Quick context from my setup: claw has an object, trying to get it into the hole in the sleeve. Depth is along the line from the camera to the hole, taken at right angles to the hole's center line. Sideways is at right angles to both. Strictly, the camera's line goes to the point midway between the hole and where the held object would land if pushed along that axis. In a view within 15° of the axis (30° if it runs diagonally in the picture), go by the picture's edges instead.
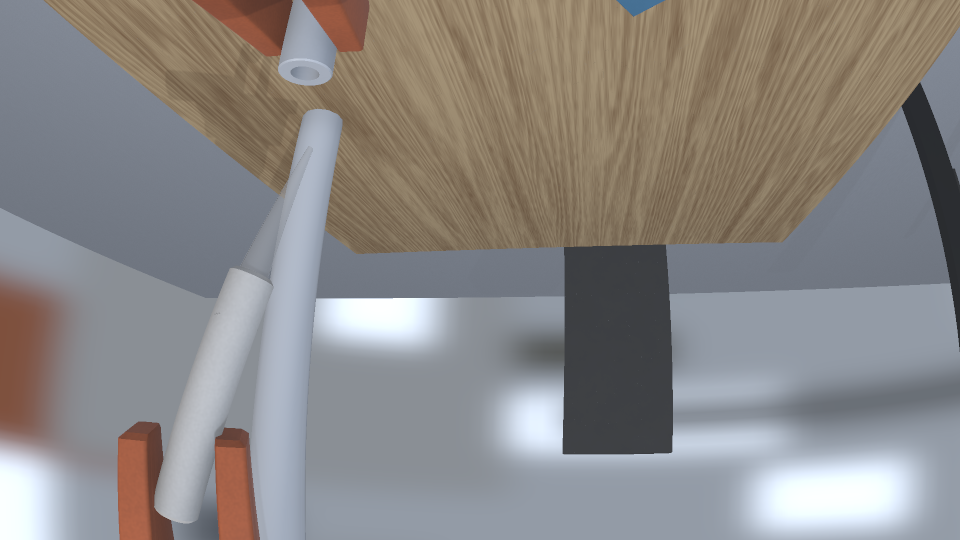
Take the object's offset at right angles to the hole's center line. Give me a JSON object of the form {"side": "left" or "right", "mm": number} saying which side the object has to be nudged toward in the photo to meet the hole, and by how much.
{"side": "left", "mm": 4.4}

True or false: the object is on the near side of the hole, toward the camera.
False

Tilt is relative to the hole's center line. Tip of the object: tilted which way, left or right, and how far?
18° to the right

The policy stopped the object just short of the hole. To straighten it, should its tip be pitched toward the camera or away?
Its tip should be pitched toward the camera.

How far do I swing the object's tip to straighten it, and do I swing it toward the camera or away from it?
5°, toward the camera
